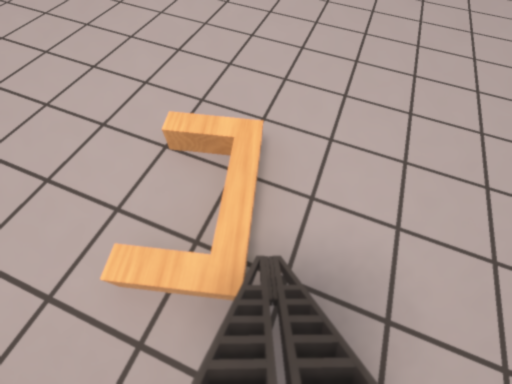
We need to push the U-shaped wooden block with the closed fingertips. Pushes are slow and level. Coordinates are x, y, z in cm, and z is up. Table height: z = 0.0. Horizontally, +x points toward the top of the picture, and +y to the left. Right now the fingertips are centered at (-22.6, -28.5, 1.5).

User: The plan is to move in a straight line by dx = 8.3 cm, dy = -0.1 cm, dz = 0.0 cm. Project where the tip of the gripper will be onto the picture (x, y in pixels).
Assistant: (266, 131)

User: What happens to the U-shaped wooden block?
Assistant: It slides along with almost no turn.

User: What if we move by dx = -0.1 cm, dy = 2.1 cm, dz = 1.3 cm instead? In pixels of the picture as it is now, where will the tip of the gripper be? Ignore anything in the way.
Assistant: (221, 253)

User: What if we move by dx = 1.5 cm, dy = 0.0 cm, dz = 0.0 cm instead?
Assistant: (267, 230)

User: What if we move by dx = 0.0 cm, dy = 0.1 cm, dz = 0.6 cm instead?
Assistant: (267, 255)

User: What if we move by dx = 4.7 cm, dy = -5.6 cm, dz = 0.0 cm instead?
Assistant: (360, 179)

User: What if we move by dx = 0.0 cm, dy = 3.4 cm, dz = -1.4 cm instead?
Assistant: (201, 265)
